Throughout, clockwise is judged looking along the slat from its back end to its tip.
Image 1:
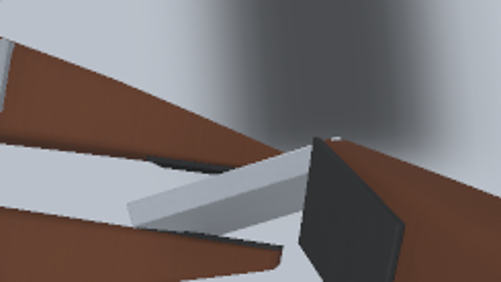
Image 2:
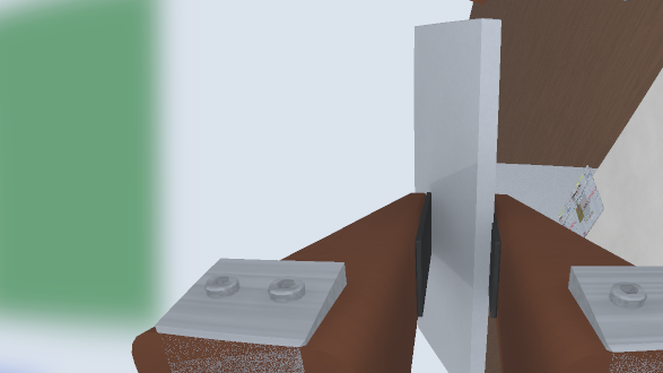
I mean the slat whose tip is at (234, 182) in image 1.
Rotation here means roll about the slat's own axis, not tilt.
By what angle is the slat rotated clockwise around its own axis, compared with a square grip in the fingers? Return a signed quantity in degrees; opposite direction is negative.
25
